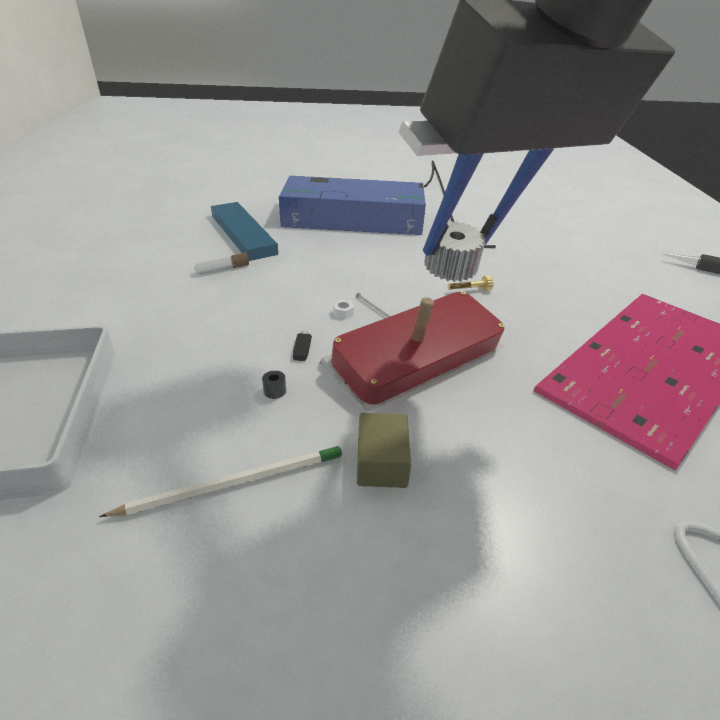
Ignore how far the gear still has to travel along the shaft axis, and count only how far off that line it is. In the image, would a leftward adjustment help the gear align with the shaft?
Yes
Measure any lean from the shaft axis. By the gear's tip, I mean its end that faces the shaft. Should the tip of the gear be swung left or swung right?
It should be swung left.
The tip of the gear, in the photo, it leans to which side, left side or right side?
right
